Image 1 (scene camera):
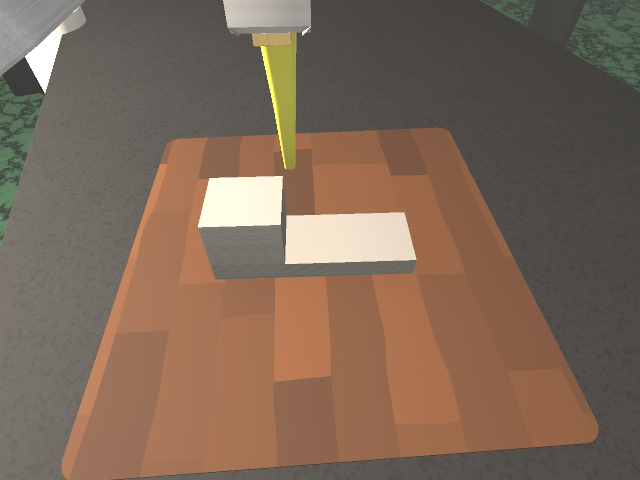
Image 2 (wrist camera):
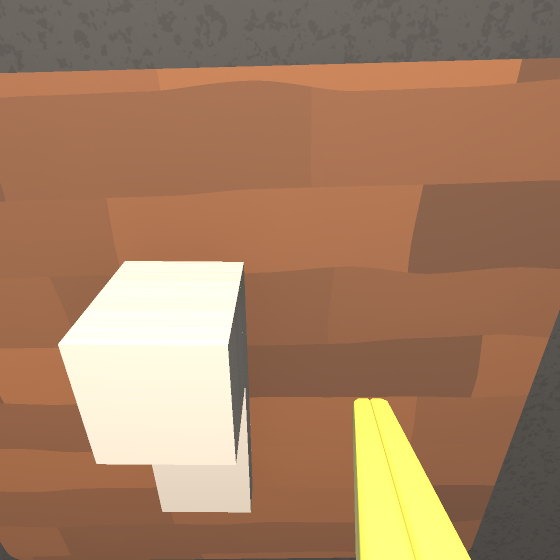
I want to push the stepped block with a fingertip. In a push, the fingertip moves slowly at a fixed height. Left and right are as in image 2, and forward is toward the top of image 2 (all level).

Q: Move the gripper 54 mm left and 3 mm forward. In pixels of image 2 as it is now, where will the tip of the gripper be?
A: [217, 398]

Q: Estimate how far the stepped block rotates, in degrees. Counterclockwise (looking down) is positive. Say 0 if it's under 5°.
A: 0
